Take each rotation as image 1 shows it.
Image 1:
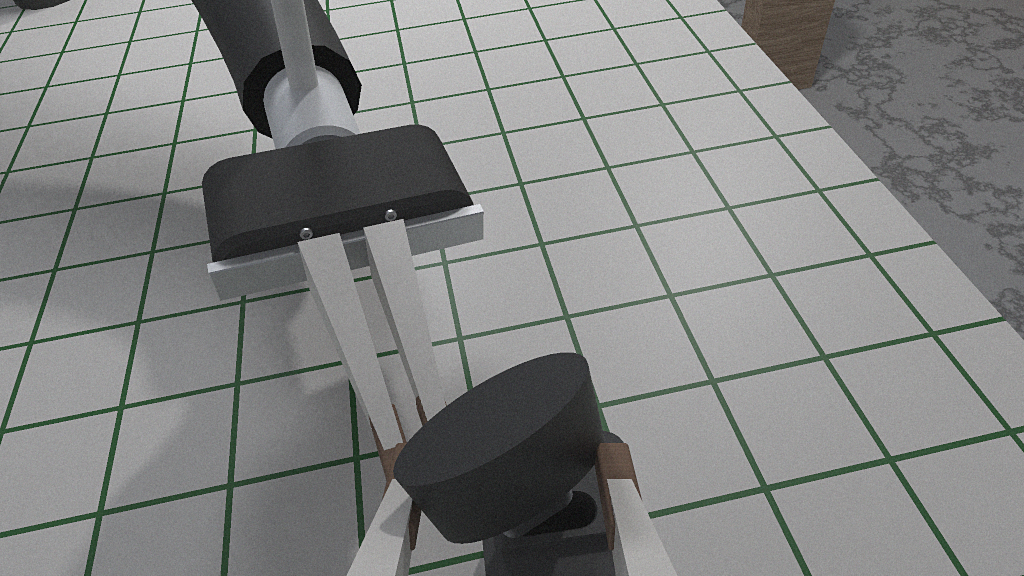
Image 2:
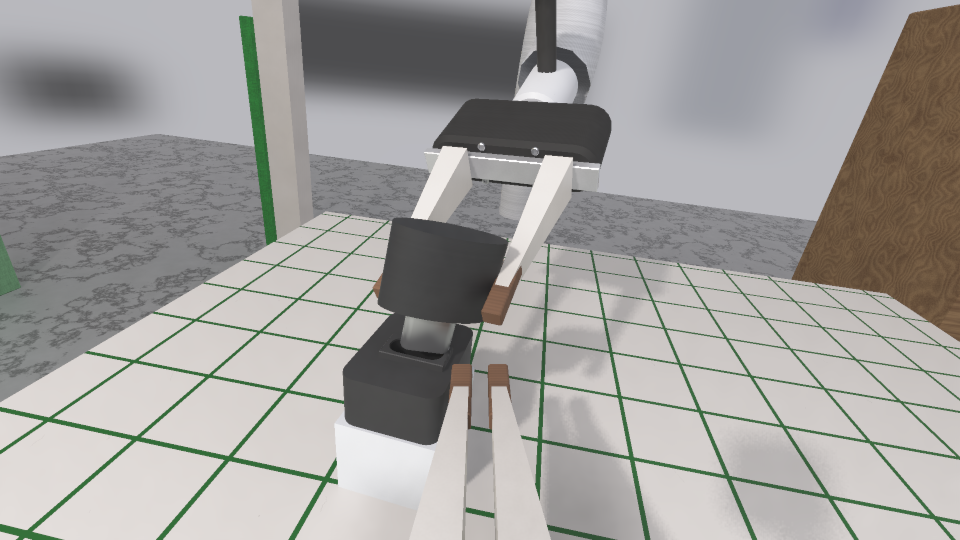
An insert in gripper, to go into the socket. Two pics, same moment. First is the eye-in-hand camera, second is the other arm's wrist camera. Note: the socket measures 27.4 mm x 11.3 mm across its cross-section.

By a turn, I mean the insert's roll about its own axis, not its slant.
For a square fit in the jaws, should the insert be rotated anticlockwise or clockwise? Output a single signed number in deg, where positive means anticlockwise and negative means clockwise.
-30

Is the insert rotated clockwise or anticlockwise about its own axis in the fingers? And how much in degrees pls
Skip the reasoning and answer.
30° anticlockwise

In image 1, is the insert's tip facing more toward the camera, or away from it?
away
